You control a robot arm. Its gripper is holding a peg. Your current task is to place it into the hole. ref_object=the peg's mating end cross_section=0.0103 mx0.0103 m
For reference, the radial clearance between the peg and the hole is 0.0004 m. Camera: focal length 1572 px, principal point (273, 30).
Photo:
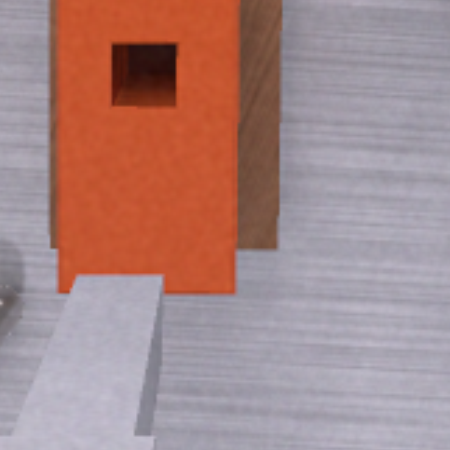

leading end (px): (120, 316)
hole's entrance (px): (144, 75)
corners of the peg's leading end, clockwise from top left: (77, 274), (163, 275), (162, 358), (77, 358)
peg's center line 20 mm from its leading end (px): (106, 366)
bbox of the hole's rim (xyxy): [112, 43, 176, 107]
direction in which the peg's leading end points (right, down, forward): [-0.03, -0.08, 1.00]
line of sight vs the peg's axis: 16 deg
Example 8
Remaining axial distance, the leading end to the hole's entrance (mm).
Unclear from nearly end-on: probably 61 to 89 mm. A look from the side would settle it.
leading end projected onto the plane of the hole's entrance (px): (156, 171)
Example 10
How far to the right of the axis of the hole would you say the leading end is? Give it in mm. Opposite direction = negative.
1.9
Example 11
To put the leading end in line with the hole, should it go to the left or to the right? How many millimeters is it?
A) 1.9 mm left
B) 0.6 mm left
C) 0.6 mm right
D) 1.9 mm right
A
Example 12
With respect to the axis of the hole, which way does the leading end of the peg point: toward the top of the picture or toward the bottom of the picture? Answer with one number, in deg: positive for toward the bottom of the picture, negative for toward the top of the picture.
2
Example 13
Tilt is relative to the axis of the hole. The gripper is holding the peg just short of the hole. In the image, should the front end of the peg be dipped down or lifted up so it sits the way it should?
up
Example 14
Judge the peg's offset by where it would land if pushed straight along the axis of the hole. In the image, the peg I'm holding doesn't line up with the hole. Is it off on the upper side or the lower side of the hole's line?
lower
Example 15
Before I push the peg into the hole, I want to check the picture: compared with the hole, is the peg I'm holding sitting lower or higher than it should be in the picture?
lower
